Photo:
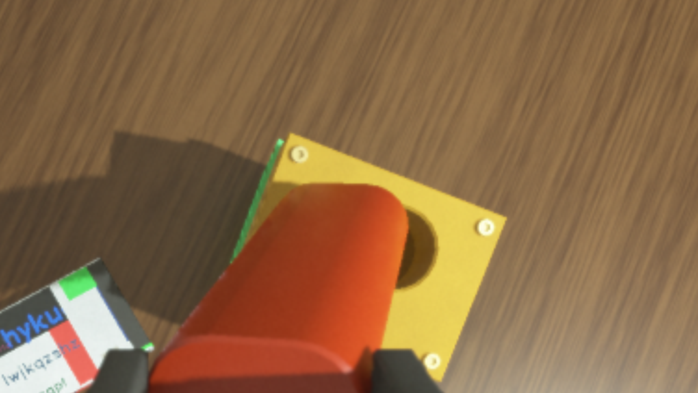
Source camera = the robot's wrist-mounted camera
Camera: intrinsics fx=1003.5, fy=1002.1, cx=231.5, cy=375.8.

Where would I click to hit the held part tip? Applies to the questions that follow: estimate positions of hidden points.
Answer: [340, 224]

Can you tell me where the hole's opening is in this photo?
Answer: [373, 240]

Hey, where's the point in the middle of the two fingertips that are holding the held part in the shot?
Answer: [260, 378]

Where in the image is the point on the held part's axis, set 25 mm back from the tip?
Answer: [330, 245]

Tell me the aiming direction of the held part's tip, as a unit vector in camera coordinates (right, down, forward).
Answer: [0.21, -0.37, 0.90]

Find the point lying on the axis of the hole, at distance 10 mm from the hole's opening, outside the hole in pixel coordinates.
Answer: [378, 239]

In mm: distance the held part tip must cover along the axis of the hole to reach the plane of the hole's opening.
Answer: Can't tell exactly when looking along the axis: about 5 to 39 mm. A side view would help.

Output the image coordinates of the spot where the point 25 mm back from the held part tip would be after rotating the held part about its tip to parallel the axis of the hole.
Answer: [353, 220]

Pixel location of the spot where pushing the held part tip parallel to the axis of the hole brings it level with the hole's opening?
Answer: [333, 226]

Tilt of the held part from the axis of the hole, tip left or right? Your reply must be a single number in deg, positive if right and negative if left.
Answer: 14

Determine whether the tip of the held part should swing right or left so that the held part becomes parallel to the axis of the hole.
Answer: Left

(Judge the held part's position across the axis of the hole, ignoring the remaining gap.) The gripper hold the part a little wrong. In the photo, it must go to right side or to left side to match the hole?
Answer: Right side

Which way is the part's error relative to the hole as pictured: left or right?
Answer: Left

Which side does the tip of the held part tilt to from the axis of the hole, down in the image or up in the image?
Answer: Up

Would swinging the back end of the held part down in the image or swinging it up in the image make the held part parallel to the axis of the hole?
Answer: Up

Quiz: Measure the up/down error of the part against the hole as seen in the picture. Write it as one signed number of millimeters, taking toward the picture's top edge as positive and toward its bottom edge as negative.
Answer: +4.3 mm

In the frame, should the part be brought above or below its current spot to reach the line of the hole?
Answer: Below

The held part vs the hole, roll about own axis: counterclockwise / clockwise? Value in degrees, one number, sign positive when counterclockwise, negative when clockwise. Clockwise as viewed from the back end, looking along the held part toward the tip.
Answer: 20

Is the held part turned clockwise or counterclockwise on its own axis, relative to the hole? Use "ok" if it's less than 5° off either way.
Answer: Counterclockwise

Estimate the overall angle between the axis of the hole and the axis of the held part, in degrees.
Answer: 21
